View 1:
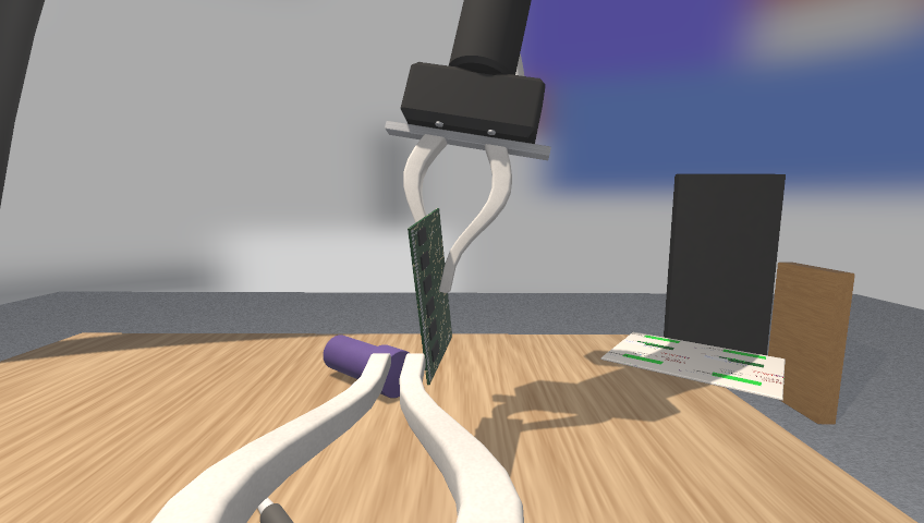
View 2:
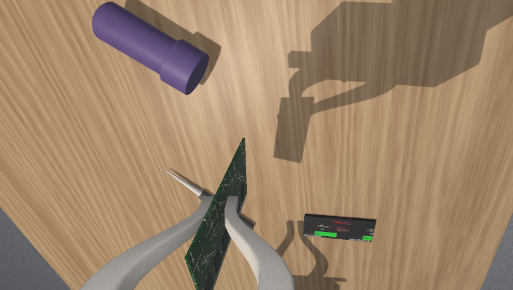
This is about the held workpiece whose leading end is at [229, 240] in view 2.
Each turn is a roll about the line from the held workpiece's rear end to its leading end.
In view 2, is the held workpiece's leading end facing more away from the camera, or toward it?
away

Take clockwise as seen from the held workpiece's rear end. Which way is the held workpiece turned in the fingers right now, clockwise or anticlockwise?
clockwise

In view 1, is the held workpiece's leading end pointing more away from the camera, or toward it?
toward
